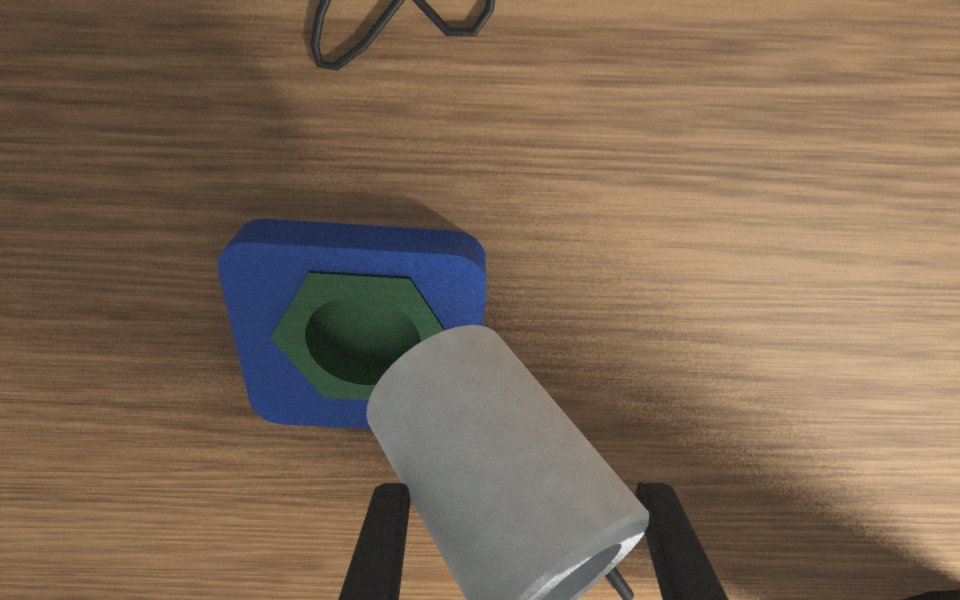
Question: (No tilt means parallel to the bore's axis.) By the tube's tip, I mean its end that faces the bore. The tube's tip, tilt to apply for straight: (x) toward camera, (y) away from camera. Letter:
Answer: y

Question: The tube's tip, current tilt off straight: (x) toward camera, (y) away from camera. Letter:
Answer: x

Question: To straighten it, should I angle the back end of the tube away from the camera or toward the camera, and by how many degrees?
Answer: Toward the camera, 3 degrees

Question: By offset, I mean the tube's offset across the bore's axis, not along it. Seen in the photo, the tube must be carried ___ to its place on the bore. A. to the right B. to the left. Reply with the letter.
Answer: B

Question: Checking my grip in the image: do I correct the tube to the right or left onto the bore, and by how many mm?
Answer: Left, 24.1 mm

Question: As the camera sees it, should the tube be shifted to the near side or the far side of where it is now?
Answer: the far side

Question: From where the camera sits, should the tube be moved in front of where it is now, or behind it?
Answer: behind

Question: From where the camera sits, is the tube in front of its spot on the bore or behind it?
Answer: in front

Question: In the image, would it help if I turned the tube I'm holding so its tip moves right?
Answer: Yes

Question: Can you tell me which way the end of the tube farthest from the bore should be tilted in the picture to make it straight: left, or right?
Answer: Left
